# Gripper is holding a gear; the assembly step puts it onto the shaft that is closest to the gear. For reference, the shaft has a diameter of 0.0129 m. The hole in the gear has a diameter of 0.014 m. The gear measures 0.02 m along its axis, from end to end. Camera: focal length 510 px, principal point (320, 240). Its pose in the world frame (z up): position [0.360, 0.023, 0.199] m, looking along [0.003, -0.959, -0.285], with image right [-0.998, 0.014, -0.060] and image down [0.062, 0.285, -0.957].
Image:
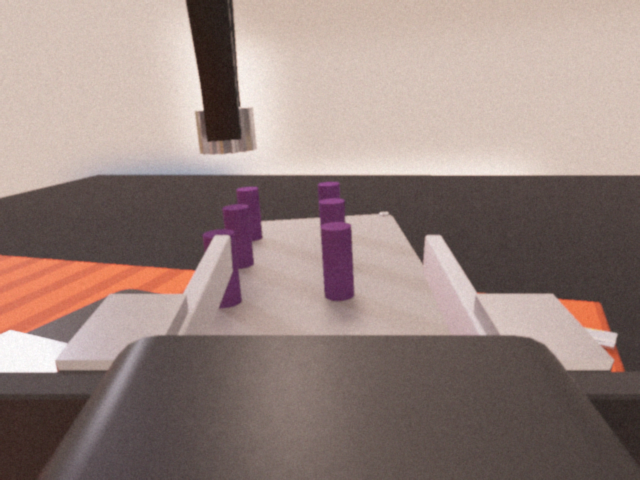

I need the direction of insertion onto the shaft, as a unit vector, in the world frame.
[0.00, 0.00, -1.00]

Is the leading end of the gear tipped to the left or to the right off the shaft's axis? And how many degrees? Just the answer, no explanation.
0.0°

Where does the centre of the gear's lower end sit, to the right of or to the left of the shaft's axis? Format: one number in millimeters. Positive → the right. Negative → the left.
0

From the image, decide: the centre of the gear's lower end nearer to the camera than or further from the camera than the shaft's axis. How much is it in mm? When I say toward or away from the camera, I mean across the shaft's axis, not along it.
Unclear from this view: somewhere between 5 mm nearer and 6 mm further. I'd look again from closer, or from another side.

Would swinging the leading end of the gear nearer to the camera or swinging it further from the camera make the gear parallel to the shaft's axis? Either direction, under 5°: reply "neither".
neither

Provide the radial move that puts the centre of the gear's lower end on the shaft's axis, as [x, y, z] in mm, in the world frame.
[-0.2, 0.0, 0.0]

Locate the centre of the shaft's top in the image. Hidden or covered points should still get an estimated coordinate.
(235, 207)

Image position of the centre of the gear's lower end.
(228, 151)

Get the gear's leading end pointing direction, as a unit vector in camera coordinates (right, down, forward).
[0.06, 0.96, 0.28]

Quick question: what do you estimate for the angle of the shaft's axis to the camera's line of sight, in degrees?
77.9

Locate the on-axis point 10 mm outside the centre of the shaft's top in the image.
(233, 187)

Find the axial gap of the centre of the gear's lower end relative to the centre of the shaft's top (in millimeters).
28

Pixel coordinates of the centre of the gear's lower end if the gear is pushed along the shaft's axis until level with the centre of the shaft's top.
(234, 207)
